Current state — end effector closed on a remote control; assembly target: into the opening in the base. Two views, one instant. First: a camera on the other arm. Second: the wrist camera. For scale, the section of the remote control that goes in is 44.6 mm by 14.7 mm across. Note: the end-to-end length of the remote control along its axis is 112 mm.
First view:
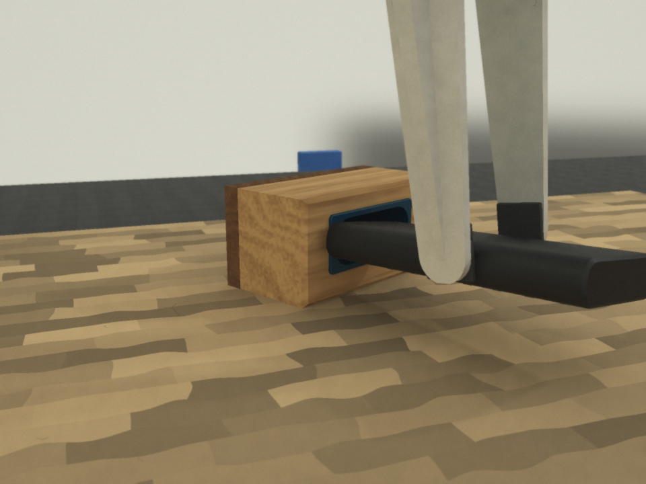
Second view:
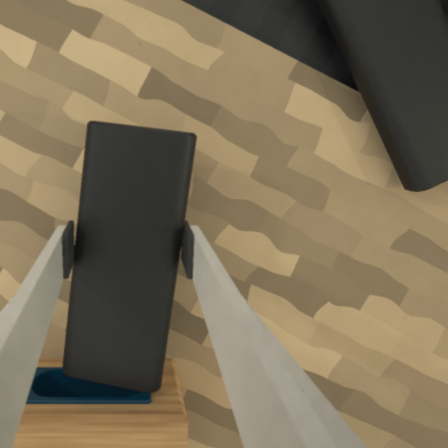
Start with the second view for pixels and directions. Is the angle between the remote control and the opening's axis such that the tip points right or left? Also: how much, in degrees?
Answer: left, 6°

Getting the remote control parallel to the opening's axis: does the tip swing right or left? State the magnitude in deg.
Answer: right, 6°

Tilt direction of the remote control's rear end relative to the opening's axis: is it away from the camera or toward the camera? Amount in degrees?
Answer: toward, 5°

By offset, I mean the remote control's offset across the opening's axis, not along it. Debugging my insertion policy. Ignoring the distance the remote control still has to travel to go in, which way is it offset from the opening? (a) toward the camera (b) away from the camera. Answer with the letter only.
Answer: a

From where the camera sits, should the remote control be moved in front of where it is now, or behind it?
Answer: behind

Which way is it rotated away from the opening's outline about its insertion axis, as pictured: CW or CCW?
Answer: CW

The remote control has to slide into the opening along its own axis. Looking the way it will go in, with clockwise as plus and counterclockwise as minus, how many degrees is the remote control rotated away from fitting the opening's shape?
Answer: +8°

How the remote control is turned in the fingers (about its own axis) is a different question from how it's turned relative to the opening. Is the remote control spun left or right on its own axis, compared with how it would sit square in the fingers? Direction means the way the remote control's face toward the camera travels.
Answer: left
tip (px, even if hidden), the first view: (365, 238)
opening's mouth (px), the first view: (374, 234)
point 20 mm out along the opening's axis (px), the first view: (411, 242)
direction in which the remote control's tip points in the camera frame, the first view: [-0.64, -0.11, 0.76]
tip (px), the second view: (111, 375)
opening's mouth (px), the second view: (88, 382)
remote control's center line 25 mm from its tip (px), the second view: (117, 324)
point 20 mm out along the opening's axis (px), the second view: (88, 339)
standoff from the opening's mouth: 3 mm
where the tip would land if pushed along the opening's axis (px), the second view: (111, 383)
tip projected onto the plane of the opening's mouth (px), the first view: (358, 237)

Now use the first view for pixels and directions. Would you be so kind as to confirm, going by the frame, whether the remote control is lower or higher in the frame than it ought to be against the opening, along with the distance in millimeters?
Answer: Lower, 2 mm

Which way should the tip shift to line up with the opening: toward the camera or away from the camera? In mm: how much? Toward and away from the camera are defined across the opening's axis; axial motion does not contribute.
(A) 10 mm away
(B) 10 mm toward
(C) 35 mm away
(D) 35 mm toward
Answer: A
